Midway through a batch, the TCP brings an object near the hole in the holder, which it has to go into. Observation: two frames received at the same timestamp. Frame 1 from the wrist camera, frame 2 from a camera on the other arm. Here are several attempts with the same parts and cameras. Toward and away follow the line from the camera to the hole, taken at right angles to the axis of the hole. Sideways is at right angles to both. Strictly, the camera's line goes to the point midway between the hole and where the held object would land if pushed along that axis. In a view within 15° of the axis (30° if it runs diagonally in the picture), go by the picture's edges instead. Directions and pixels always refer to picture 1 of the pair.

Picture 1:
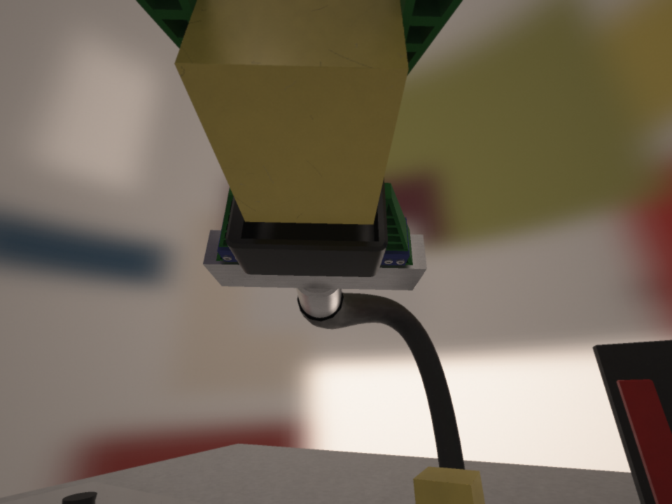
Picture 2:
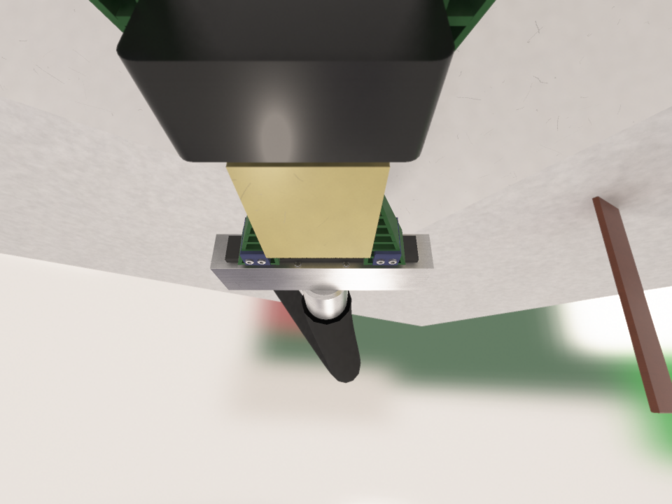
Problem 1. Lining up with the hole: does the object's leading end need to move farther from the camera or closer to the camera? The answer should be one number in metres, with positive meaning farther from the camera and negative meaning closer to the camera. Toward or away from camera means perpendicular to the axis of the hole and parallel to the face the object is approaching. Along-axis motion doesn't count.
0.0000

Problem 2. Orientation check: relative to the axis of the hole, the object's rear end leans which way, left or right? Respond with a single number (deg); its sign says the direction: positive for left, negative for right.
0

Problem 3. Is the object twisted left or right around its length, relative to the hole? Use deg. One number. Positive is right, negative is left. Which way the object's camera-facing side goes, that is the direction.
0

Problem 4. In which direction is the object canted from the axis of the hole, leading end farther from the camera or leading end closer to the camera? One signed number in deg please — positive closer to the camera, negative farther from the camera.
0

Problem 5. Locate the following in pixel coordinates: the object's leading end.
(312, 172)

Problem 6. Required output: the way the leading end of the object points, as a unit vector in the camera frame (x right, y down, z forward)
[-0.01, 0.44, 0.90]

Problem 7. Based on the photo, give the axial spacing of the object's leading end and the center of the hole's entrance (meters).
0.0092 m

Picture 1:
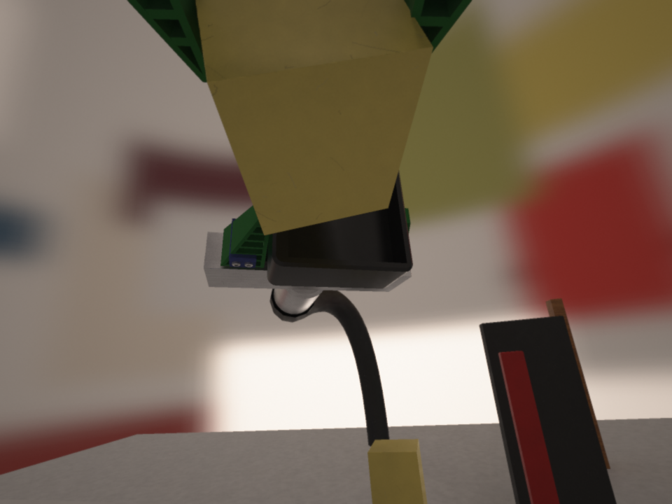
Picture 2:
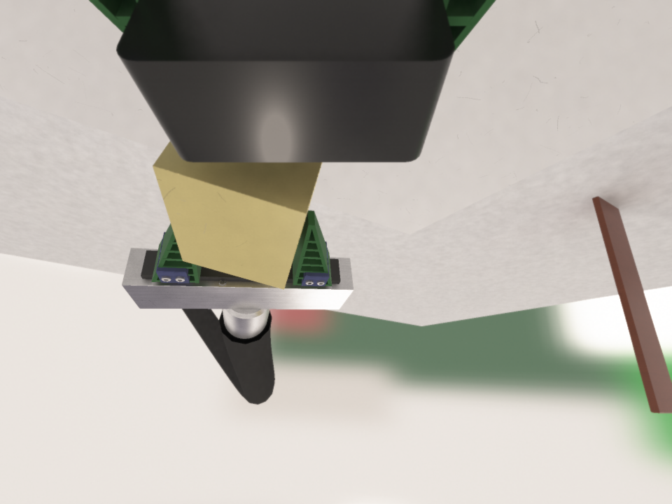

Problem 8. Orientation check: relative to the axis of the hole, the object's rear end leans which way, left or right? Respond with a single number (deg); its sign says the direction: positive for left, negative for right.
14

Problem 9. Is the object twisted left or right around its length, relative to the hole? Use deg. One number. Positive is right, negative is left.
12

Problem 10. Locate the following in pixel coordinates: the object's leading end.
(313, 172)

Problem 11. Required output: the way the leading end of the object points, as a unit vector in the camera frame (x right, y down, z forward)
[-0.01, 0.44, 0.90]

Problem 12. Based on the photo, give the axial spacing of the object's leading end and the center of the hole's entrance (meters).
0.0212 m

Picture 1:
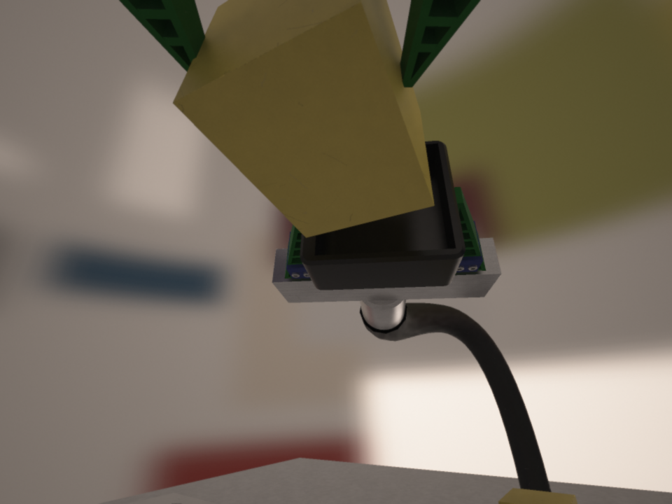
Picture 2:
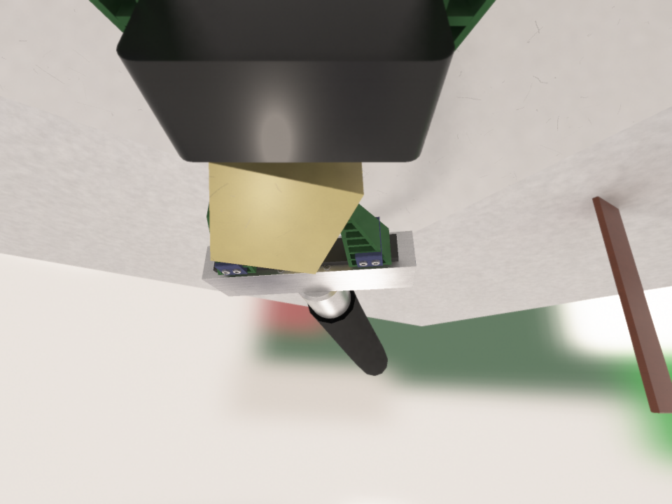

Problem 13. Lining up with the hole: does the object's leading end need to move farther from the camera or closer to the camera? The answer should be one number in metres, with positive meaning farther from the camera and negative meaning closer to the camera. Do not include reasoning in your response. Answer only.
-0.0005

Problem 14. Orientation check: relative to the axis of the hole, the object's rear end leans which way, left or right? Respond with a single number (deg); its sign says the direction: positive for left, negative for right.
18

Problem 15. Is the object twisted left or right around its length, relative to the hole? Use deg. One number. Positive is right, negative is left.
0

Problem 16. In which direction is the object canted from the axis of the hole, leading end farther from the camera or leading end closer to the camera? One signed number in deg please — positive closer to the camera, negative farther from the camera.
4

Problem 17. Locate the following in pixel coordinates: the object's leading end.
(364, 173)

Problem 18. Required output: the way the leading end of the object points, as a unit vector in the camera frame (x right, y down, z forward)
[0.44, 0.48, 0.76]

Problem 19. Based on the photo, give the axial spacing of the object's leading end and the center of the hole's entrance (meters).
0.0176 m
